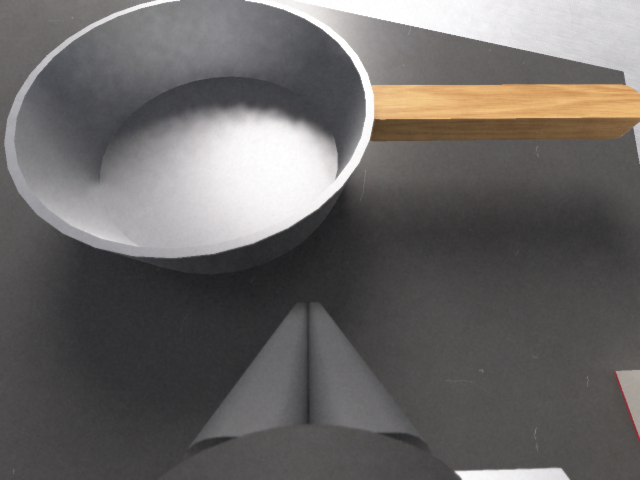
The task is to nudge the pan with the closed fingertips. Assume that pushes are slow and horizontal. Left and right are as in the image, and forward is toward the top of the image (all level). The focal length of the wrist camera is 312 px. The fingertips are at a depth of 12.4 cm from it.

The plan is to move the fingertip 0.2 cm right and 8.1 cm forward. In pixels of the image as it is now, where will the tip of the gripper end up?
[314, 157]

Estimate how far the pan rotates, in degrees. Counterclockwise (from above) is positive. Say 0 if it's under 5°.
21
